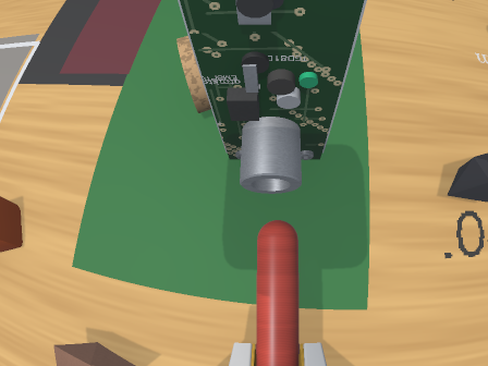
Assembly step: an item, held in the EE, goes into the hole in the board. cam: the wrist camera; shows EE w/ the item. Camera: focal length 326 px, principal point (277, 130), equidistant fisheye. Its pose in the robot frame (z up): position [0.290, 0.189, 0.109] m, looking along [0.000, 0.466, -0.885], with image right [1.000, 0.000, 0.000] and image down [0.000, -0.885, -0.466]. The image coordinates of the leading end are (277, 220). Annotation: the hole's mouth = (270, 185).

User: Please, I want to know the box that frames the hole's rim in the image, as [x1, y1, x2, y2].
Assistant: [251, 178, 290, 190]
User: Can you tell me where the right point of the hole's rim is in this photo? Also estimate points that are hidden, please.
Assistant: (290, 185)
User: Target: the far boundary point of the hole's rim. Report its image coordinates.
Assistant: (270, 191)
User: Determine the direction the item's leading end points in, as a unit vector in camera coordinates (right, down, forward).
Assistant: [0.00, -0.89, 0.46]
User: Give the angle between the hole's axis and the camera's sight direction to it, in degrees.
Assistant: 72
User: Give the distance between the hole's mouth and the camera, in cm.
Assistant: 9.0 cm
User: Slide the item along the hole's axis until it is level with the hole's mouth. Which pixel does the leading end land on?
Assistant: (277, 184)
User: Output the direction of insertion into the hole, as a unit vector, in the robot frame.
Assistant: [0.00, 1.00, 0.00]
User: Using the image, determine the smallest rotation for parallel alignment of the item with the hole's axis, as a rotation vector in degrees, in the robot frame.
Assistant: [0, 0, 0]
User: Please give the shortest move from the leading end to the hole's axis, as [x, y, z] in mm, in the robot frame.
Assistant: [-1.9, 0.0, -0.8]
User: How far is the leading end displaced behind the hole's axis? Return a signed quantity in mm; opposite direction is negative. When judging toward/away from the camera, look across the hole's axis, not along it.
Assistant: -0.8
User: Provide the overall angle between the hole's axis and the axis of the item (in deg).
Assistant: 0
